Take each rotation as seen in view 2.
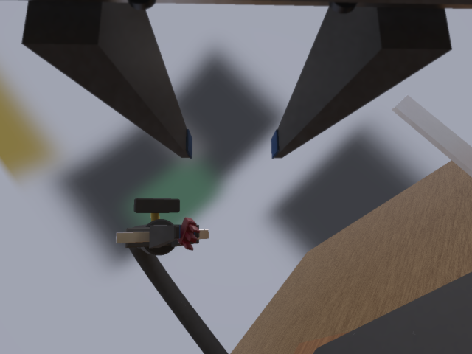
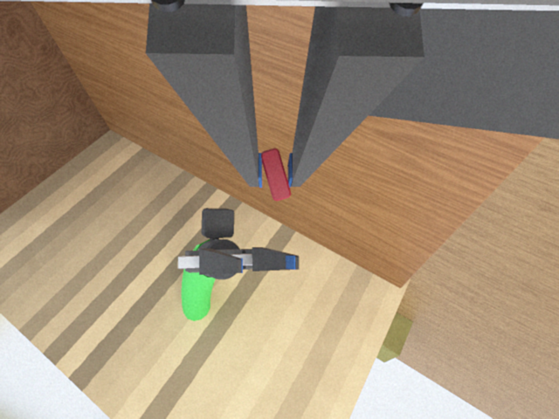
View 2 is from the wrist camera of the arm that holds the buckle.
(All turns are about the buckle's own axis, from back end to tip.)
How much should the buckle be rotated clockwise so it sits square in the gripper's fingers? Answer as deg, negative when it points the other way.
16
